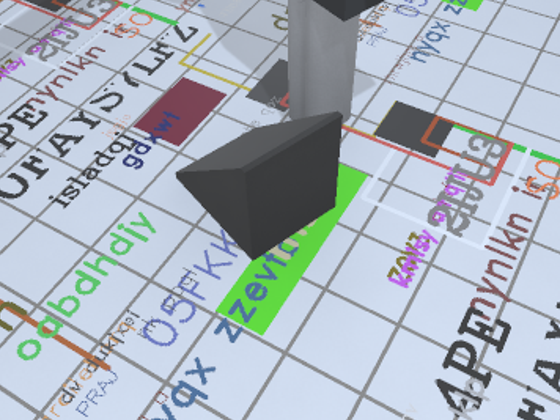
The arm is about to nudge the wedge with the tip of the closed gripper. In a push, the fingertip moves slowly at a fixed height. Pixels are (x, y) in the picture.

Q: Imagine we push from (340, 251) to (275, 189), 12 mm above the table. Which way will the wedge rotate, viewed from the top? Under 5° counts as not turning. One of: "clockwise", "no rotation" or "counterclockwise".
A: no rotation
